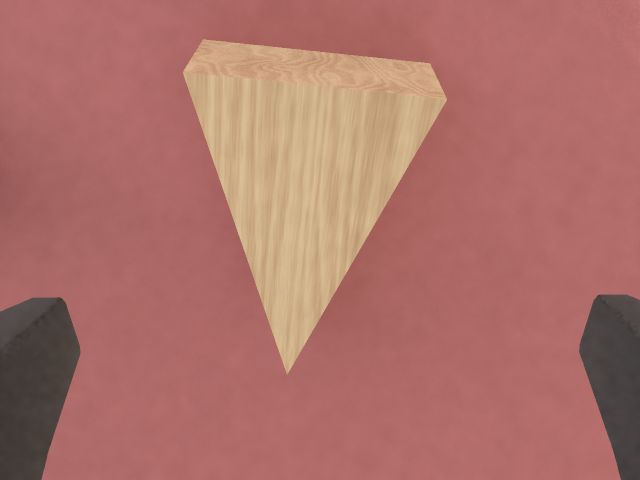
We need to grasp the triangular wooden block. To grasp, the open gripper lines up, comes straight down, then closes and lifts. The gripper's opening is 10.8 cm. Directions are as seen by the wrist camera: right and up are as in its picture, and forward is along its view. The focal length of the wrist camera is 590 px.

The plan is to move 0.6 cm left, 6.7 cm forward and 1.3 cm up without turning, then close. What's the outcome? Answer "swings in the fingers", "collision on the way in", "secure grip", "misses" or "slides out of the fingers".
misses

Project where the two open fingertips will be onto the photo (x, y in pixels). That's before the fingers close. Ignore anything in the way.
[139, 256] and [473, 254]

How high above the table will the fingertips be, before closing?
3.7 cm

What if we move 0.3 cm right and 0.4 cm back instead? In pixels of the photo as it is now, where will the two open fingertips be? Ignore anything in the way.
[81, 327] and [611, 325]

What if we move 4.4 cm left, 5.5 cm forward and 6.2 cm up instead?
[4, 96] and [359, 93]
